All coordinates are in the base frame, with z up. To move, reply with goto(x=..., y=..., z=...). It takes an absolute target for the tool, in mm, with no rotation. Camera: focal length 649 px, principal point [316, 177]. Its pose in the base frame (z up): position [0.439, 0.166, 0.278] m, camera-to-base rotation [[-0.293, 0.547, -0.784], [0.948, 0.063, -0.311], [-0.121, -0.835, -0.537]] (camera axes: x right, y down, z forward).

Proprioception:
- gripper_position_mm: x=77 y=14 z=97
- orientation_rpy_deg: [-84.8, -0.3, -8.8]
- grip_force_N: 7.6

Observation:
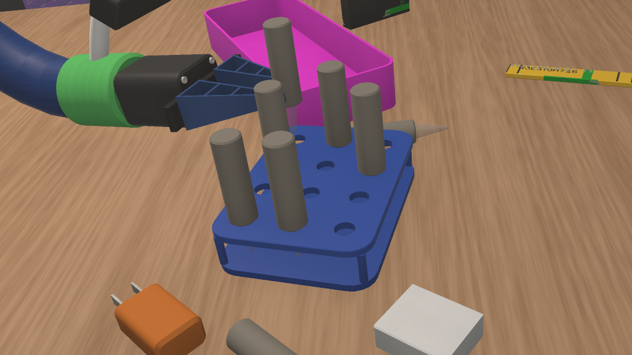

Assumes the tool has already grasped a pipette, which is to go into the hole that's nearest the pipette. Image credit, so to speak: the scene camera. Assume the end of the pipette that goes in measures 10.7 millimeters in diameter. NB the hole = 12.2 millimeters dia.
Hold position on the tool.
goto(x=77, y=14, z=97)
